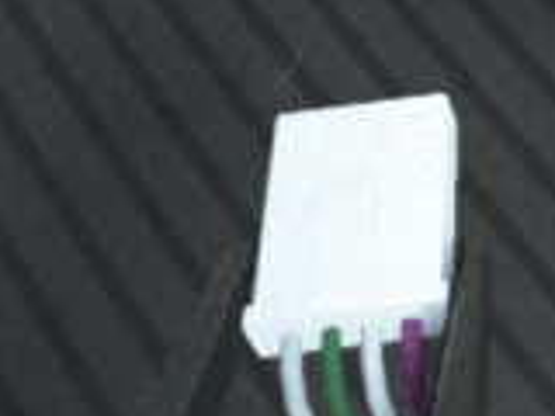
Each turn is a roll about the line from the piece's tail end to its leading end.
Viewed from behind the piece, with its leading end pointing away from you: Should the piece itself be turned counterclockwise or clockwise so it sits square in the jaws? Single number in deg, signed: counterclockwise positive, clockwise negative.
-7
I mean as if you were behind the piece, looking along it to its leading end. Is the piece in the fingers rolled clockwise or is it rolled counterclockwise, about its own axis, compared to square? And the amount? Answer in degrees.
7 deg counterclockwise
